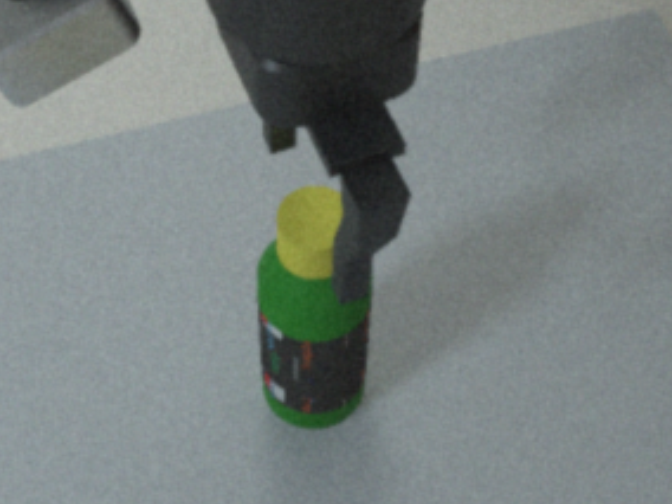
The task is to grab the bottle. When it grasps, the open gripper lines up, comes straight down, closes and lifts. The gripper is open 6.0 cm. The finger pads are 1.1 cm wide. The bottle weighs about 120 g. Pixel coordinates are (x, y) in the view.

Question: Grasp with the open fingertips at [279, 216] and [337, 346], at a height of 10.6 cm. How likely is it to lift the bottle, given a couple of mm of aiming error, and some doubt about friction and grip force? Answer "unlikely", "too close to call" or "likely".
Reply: too close to call
